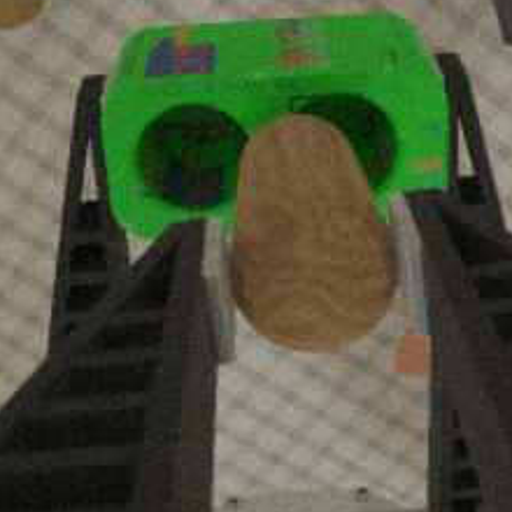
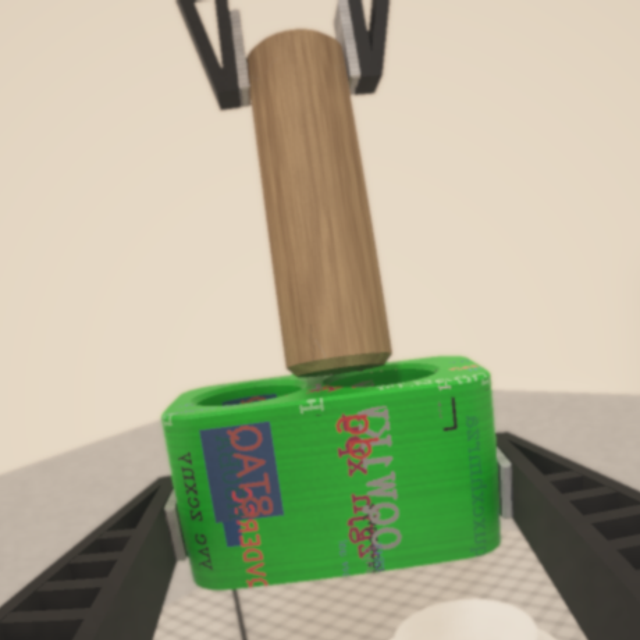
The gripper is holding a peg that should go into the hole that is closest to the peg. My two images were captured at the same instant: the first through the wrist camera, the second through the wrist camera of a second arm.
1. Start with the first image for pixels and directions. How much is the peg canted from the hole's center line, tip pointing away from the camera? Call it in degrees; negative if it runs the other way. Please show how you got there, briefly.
If it were straight, the peg would be seen about 24° from end-on
It's seen about 11° from end-on
Its rear end leans 24 - 11 = 13° closer to the camera, so its tip points farther from the camera
Final answer: 13

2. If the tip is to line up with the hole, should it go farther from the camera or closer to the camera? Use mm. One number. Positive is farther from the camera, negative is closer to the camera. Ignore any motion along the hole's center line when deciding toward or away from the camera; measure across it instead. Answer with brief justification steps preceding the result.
The first image: tip at [297, 170], hole at [340, 151]
The second image: tip at [340, 370], hole at [381, 374]
Let g be the gap along the axis, d the offset away from the first image's camera, and s the offset to the right in the first image
s ≈ -7.8 mm
In the first image it looks 1.6 mm out along the axis: 0.4 g + 0.92 d + 0.04 s = 1.6
In the second image it looks 1.6 mm out along the axis: 0.98 g - 0.17 d + 0.03 s = 1.6
Solving: g = 2.1 mm, d = 1.2 mm
Final answer: -1.2
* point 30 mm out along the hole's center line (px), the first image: [357, 228]
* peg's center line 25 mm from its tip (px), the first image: [302, 199]
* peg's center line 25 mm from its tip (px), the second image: [322, 241]
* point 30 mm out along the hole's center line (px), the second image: [362, 216]
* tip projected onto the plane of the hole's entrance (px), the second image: [342, 381]
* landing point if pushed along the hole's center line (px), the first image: [297, 165]

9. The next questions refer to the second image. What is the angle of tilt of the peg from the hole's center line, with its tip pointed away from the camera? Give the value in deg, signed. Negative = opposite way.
-13

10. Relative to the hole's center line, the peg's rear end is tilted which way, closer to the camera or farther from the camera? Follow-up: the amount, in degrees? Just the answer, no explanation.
13 degrees farther
